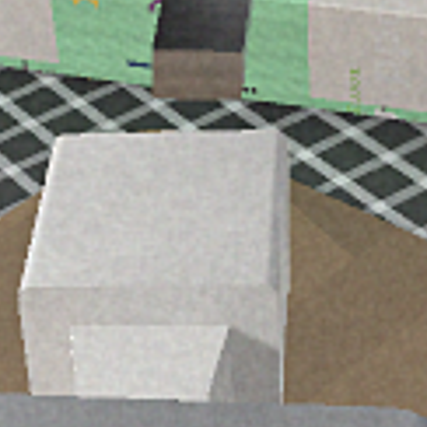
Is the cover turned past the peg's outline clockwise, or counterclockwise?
counterclockwise

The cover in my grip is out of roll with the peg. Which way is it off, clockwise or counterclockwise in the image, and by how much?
Counterclockwise, by 3°.
